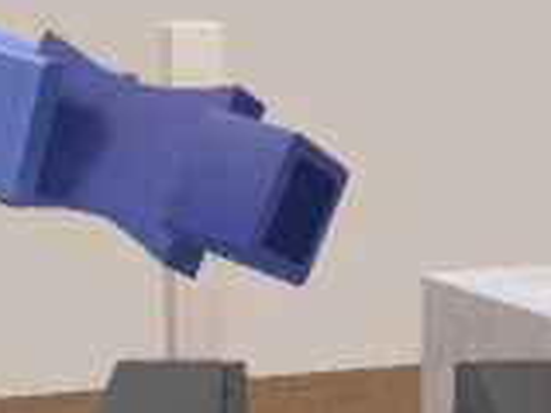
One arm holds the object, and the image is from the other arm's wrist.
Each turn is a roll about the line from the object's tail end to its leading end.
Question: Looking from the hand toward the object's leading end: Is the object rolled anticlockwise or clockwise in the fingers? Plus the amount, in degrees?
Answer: 15° anticlockwise

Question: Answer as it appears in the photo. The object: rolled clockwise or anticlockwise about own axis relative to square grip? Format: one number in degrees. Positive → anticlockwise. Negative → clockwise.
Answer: -15

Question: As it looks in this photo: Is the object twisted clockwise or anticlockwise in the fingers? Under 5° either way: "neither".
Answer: clockwise

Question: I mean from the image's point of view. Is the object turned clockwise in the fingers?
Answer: yes
